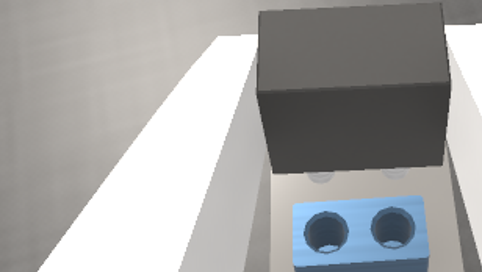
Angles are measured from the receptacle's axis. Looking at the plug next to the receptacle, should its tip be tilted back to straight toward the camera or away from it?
Its tip should be tilted back toward the camera.
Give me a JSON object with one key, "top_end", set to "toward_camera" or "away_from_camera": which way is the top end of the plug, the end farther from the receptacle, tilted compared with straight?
{"top_end": "toward_camera"}
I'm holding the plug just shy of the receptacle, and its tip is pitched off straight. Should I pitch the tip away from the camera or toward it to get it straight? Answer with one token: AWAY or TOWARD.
TOWARD
